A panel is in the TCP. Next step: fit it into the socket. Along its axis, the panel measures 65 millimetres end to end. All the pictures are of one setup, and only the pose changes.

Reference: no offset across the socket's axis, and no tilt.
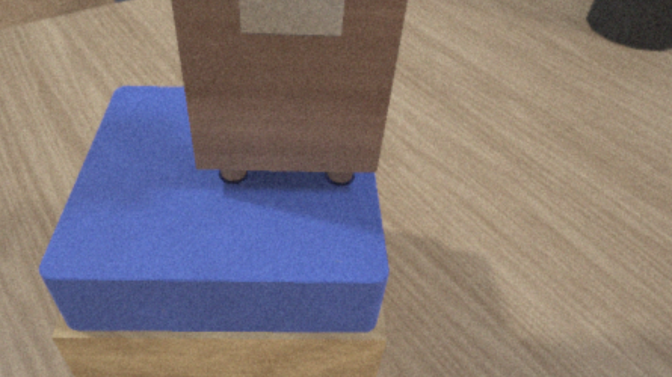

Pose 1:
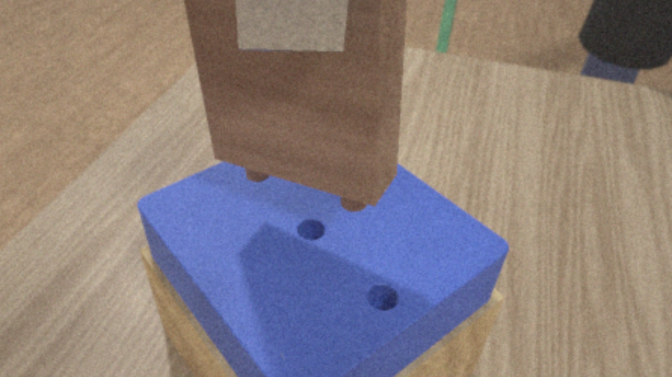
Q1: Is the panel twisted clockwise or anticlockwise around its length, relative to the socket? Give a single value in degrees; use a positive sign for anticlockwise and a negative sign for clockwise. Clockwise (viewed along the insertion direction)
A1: 23
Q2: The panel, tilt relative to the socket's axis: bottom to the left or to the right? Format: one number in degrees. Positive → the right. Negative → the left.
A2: 4
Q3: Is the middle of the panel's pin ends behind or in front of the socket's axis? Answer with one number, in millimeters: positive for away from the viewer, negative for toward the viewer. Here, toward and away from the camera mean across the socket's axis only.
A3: 12
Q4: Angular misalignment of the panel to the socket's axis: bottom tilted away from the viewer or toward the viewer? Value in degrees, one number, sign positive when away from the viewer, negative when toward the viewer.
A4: -4
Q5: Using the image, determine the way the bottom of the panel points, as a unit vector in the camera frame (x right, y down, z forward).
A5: [0.05, 0.80, 0.60]
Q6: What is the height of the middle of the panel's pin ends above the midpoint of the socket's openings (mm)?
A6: 15 mm

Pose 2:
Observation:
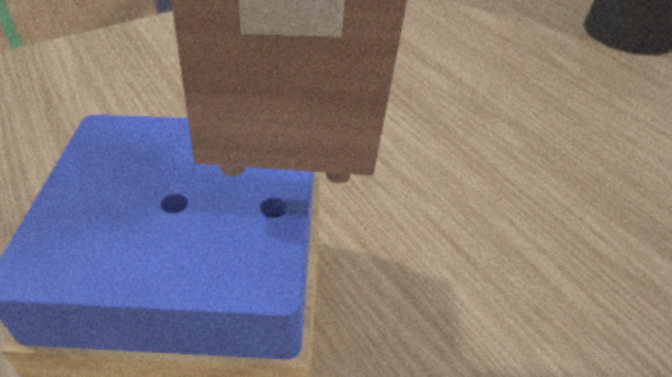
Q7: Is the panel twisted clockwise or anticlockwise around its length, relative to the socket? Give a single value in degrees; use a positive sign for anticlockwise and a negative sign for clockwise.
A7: 1
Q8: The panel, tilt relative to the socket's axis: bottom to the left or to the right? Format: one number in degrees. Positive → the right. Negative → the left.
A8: -3
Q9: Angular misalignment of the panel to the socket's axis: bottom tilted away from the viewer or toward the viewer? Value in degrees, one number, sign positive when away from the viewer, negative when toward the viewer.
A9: 1
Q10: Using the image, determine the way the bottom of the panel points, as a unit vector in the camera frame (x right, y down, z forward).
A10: [-0.05, 0.71, 0.71]
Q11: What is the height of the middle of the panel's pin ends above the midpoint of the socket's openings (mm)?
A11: 13 mm
